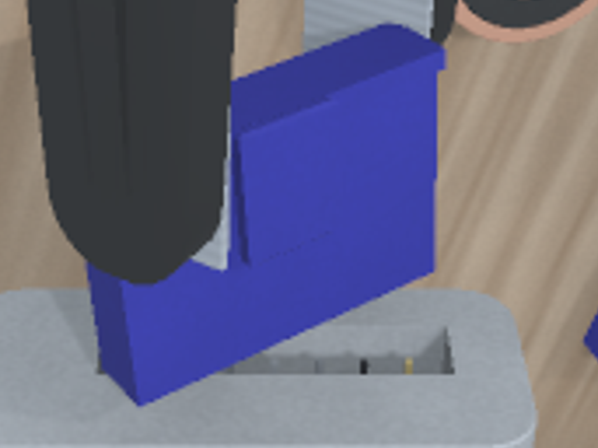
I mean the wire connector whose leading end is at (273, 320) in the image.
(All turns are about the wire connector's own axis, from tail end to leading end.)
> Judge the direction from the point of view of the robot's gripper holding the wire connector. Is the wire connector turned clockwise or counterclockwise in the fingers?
clockwise
